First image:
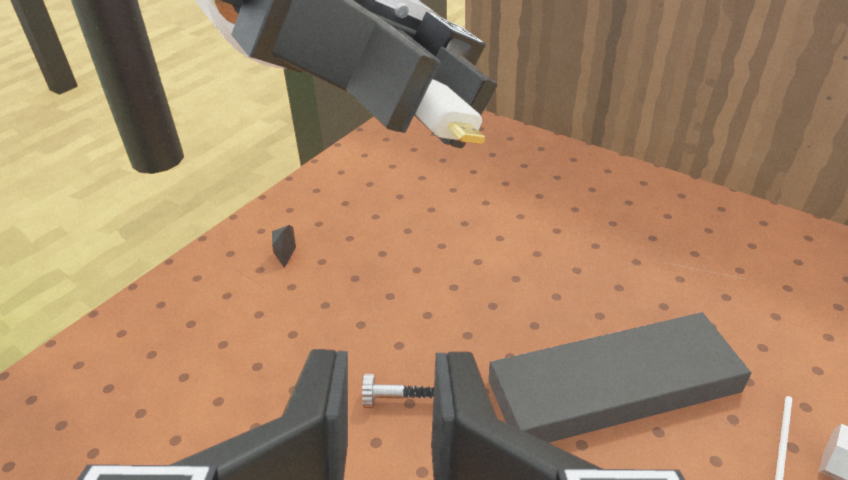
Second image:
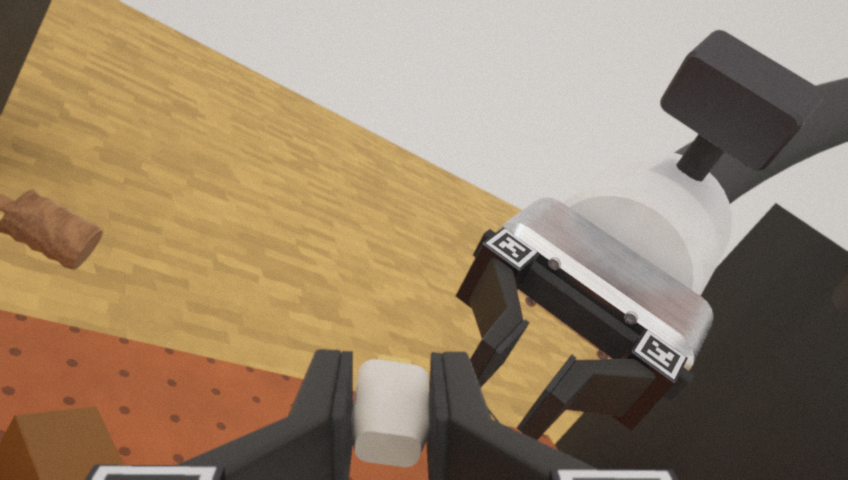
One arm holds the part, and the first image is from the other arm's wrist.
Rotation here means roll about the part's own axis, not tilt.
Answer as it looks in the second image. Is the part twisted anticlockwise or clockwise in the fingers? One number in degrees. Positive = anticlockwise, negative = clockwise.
-7

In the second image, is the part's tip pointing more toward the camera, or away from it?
Away

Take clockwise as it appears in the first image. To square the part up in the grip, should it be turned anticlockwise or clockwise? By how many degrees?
Clockwise, 7°

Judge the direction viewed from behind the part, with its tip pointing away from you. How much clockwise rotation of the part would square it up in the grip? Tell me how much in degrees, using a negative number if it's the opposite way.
-7
